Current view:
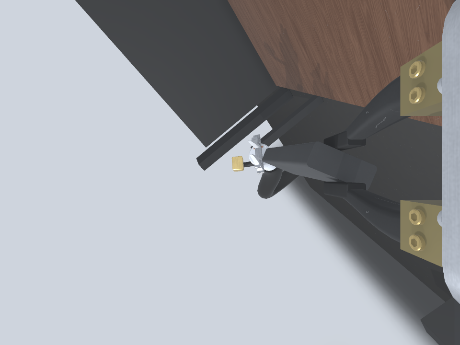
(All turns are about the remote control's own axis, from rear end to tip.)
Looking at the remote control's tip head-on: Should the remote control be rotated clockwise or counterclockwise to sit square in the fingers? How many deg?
Clockwise, 22°

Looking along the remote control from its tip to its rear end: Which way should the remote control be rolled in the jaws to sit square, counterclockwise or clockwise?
Clockwise
